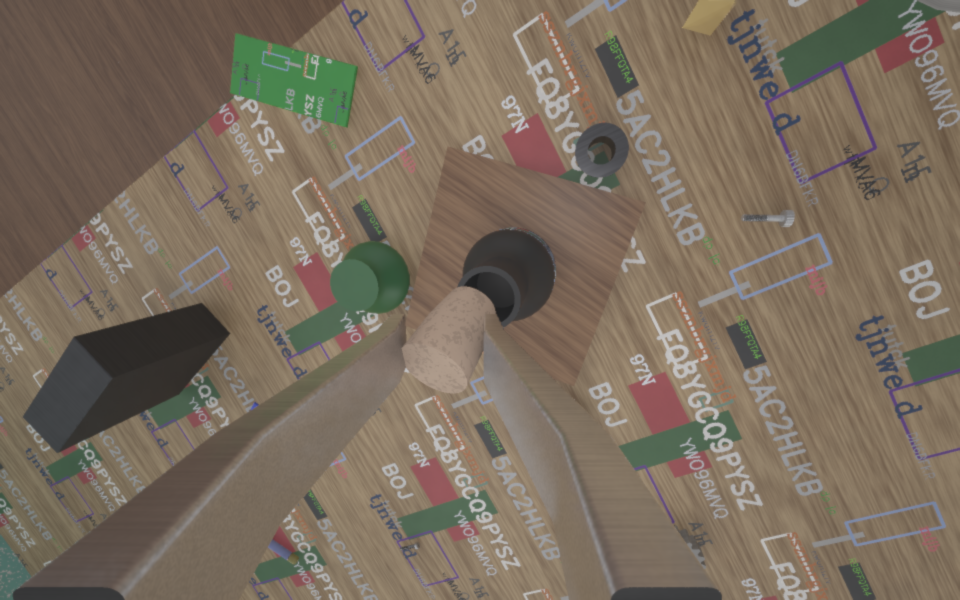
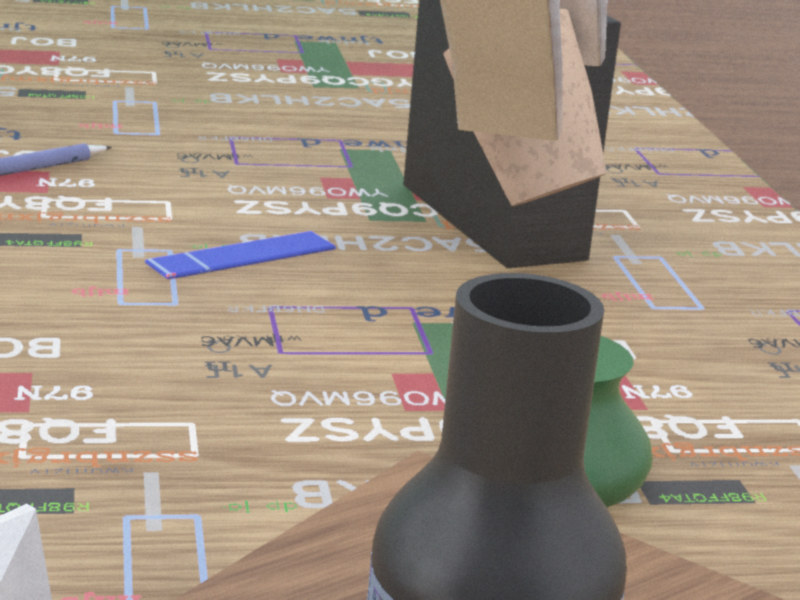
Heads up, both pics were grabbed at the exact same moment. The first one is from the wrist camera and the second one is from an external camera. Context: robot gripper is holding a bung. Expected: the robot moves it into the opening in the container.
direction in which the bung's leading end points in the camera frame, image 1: [0.40, -0.66, 0.64]
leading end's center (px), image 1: (472, 305)
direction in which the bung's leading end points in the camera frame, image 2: [0.32, 0.95, 0.00]

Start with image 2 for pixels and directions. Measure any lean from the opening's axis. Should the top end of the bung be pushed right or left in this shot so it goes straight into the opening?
Right.

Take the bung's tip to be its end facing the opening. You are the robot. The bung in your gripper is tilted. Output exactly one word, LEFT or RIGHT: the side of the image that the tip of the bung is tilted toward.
RIGHT
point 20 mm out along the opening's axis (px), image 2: (540, 211)
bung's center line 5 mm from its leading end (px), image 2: (551, 166)

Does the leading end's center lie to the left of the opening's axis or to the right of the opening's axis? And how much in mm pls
right, 3.1 mm

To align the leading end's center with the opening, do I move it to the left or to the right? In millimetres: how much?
left, 3.1 mm

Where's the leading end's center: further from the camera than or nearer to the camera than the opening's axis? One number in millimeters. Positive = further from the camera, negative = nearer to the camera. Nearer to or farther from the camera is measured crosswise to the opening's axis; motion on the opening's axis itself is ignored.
0.6
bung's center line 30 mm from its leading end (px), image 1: (437, 361)
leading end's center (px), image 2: (559, 189)

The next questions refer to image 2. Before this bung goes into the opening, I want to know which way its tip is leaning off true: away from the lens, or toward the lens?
Toward the lens
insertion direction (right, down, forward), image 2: [-0.08, 0.92, 0.39]
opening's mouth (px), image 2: (530, 301)
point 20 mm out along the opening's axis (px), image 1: (477, 309)
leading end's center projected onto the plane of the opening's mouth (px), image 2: (544, 302)
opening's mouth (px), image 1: (487, 298)
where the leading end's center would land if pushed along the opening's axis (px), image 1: (484, 292)

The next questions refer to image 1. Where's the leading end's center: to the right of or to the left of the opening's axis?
left
